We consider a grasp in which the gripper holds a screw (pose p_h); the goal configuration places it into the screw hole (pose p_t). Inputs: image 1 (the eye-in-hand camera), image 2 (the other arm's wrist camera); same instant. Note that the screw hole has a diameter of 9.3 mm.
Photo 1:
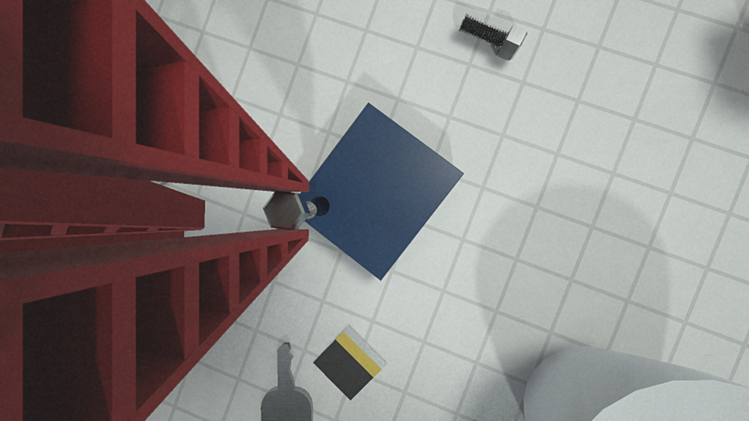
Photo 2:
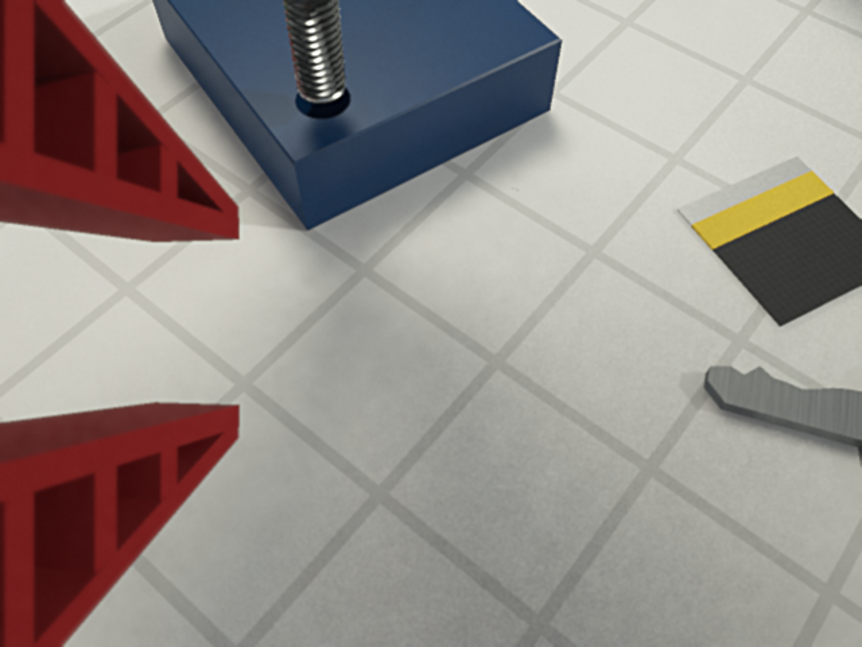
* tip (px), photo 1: (307, 210)
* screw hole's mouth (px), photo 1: (319, 206)
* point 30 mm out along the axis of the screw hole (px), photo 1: (296, 204)
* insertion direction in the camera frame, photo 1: [0.06, 0.00, 1.00]
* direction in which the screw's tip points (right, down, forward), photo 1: [0.03, 0.00, 1.00]
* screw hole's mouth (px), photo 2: (323, 99)
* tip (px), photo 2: (321, 86)
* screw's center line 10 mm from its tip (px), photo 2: (314, 31)
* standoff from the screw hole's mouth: 6.2 mm
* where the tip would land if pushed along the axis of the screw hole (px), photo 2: (325, 116)
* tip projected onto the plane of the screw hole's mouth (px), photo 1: (312, 210)
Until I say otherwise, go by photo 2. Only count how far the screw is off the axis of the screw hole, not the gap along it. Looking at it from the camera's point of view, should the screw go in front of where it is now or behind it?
behind
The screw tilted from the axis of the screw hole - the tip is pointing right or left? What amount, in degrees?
left, 1°
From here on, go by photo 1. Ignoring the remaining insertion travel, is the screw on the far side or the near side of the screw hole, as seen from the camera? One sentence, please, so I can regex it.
It is on the far side.
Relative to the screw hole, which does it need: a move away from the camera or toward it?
toward
